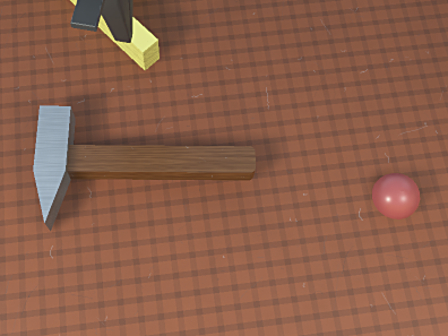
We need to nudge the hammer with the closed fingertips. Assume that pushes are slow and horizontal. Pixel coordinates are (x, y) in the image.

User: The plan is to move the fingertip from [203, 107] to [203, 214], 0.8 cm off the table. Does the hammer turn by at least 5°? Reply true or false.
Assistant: true
